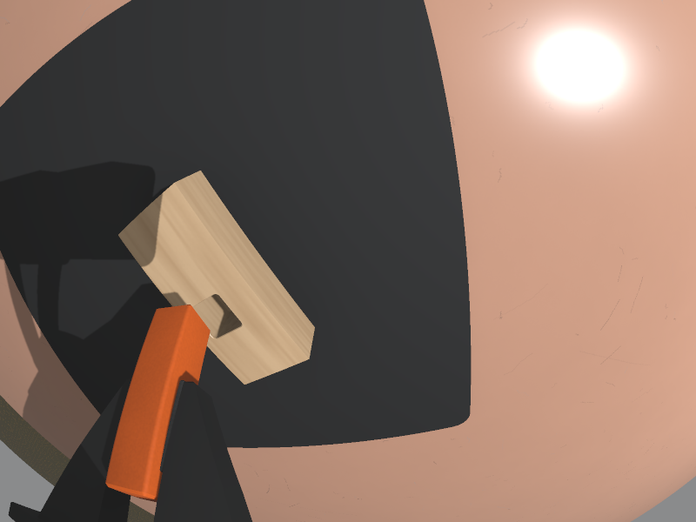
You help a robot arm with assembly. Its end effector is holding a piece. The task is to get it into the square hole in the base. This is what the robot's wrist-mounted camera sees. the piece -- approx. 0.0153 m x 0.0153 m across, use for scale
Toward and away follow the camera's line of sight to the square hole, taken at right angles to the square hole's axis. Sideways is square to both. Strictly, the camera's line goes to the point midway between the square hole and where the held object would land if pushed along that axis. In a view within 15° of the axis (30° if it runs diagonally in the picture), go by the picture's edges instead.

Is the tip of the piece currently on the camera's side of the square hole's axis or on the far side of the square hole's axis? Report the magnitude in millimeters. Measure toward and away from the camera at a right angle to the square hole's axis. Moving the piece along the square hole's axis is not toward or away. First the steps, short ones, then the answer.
Tip at [183, 318], square hole at [215, 317]
Gap along the axis ≈ 13.7 mm
Pushed straight in, it lands at [198, 298]
Its miss has a component of 6.2 px towards the camera
Scale that way ≈ 1.92 px/mm
Offset = 6.2 / 1.92 = 3.2 mm
=> Camera's side, 3.2 mm

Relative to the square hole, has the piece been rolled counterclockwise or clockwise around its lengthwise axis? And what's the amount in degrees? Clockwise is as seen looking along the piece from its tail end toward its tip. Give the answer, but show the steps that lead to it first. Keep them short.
Across its tip, its midline runs from [168, 320] to [199, 317]
Matched to the square hole, that would run from [173, 324] to [195, 312]
So it's rolled about 21° clockwise
=> Clockwise, 21 degrees

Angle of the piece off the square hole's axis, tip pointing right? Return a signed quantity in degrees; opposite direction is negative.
-14

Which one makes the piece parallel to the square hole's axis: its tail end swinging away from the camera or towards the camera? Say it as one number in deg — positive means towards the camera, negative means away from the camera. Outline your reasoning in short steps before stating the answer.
If it were straight, the piece would be seen about 45° from end-on
It's seen about 57° from end-on
Its tail end leans 57 - 45 = 12° away from the camera, so its tip points towards the camera
=> 12
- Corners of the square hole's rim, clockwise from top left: [188, 309], [216, 293], [243, 325], [214, 339]
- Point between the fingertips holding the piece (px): [167, 386]
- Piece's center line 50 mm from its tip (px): [147, 459]
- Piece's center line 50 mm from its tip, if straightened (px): [110, 430]
